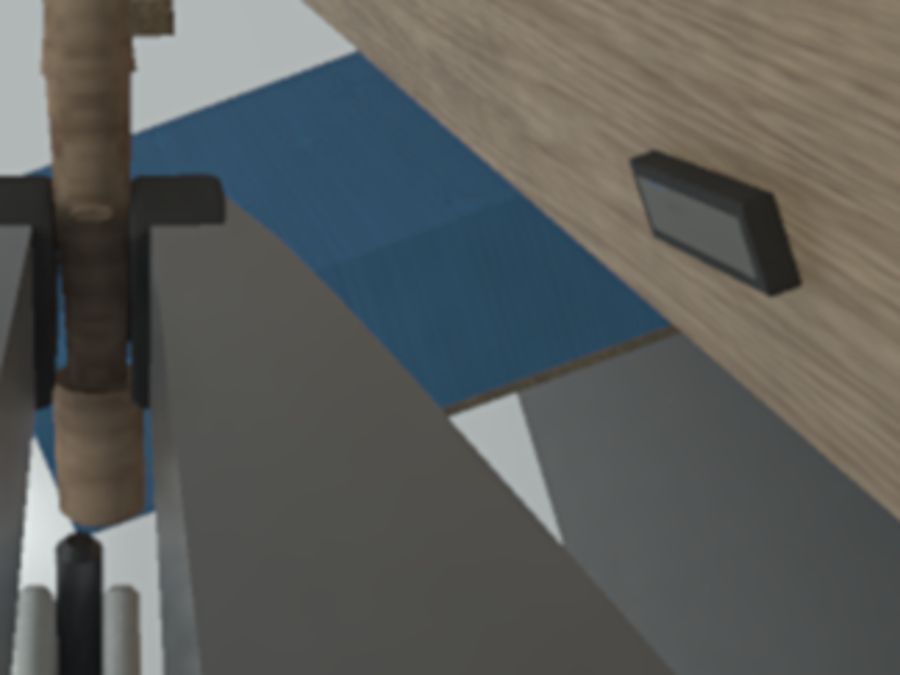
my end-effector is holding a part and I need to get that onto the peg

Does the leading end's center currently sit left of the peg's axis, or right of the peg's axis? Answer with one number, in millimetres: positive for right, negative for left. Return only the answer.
2.5

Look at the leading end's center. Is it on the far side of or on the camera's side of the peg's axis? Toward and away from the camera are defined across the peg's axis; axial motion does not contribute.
far side

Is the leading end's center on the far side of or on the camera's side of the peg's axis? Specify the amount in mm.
2.1 mm to the far side

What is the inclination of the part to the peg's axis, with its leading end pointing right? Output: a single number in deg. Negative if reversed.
1

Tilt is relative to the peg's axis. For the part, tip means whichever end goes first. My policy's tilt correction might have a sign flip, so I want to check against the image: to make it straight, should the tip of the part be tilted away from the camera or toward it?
The tip should be tilted away from the camera.

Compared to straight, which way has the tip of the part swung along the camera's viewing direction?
Toward the camera

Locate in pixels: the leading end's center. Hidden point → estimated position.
(102,505)

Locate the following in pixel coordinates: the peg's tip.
(79,539)

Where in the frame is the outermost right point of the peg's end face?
(93,539)

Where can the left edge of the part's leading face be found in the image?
(58,507)

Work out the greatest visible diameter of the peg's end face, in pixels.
28

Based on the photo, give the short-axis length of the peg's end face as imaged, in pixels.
17

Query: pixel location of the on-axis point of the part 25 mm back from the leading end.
(95,285)

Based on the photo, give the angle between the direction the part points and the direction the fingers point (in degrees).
97

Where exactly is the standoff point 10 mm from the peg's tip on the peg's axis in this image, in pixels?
(78,458)

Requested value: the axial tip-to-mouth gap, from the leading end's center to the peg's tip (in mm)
2.7

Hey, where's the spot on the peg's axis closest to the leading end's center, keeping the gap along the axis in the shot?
(78,517)

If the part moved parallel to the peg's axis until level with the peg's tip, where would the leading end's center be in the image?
(102,527)

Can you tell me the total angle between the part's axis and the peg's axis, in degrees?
7
